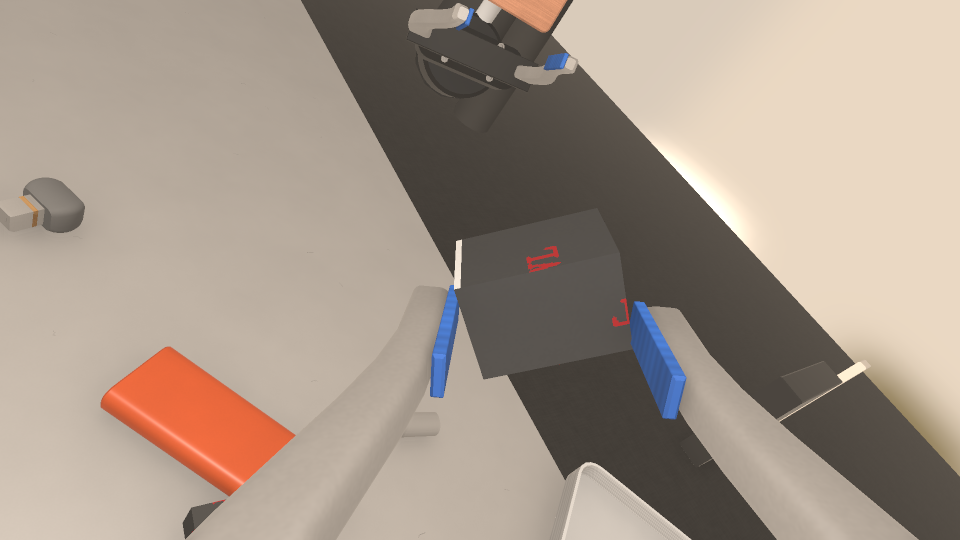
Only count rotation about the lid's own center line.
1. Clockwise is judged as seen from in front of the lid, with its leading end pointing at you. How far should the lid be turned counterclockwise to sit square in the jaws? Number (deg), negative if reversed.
+18.1
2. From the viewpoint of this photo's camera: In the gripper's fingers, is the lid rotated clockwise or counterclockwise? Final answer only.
Counterclockwise
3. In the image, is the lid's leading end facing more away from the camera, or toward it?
Away
